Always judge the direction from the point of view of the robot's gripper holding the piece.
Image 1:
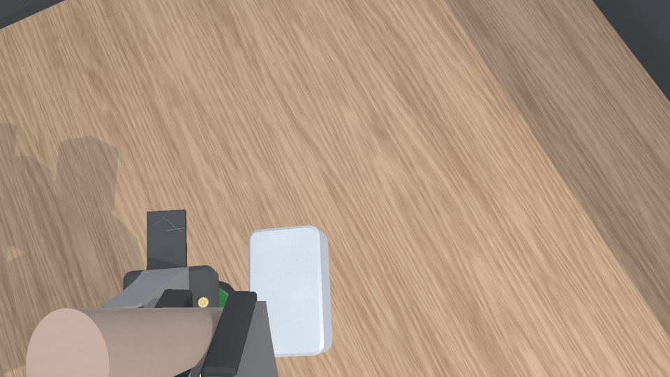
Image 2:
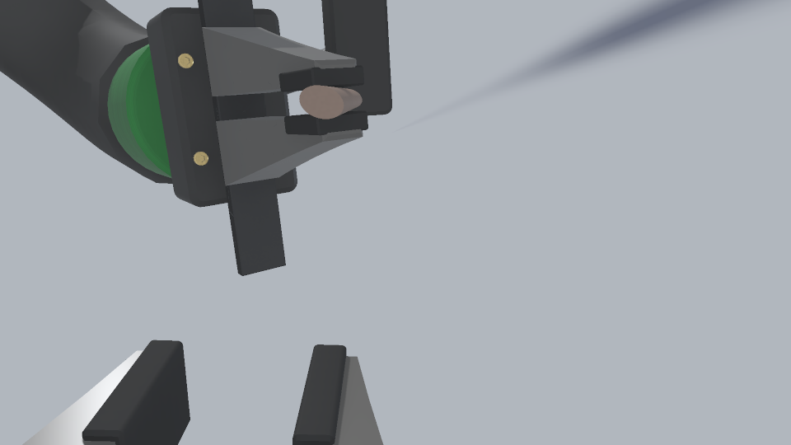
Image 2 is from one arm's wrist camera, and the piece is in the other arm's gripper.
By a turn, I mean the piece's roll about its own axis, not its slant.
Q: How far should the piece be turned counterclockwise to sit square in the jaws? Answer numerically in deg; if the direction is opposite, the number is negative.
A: -20
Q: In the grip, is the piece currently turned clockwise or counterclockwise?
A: Counterclockwise
